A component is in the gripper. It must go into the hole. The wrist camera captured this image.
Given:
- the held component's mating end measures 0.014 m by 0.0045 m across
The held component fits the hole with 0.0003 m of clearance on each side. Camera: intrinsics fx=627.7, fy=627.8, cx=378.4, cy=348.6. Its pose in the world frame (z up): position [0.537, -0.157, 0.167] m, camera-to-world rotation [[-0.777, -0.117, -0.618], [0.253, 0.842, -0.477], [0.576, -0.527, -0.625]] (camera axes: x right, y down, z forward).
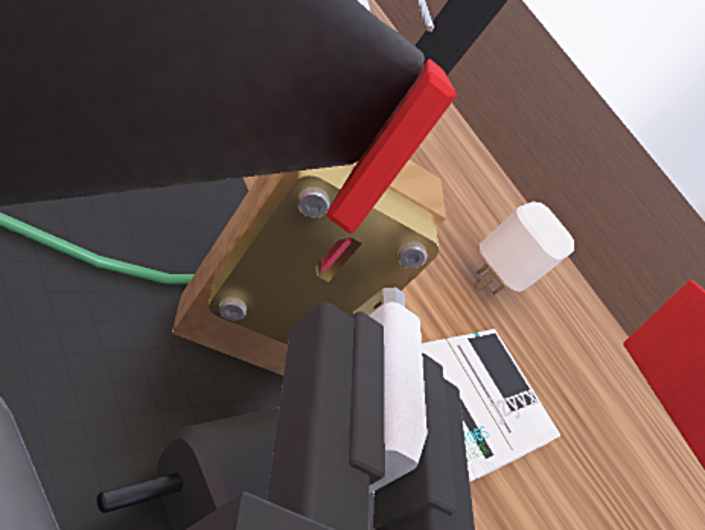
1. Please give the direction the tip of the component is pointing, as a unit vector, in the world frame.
[-0.34, -0.94, -0.04]
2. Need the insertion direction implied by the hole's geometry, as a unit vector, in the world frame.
[-0.29, -0.96, 0.00]
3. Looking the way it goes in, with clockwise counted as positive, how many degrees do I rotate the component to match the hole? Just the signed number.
-8
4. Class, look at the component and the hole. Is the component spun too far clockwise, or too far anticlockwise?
clockwise
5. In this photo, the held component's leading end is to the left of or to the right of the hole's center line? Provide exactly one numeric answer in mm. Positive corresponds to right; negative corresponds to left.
9.2
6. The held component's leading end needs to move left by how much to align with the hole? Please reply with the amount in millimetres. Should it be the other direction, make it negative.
9.2
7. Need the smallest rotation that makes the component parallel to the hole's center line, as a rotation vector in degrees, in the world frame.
[-2, 1, 3]
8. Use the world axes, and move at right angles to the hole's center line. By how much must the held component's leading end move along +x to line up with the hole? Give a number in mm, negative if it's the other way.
9.0
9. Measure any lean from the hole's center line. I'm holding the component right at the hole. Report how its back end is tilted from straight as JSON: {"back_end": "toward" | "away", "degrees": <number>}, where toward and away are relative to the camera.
{"back_end": "toward", "degrees": 4}
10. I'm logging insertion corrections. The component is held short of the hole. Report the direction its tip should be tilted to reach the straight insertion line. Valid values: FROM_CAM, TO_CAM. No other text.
TO_CAM
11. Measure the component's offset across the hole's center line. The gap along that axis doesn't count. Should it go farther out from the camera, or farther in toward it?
Farther in toward the camera, 3.2 mm.
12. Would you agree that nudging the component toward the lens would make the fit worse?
No
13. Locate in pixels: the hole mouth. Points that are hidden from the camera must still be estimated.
[335, 258]
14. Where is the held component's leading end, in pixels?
[375, 304]
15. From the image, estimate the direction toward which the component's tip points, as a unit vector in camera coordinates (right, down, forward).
[0.00, -0.73, 0.68]
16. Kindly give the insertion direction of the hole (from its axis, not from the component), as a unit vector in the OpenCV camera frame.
[-0.02, -0.77, 0.63]
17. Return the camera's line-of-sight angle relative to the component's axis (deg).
43
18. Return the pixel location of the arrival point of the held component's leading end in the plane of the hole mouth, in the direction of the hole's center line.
[374, 269]
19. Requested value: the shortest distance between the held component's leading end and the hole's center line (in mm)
9.7
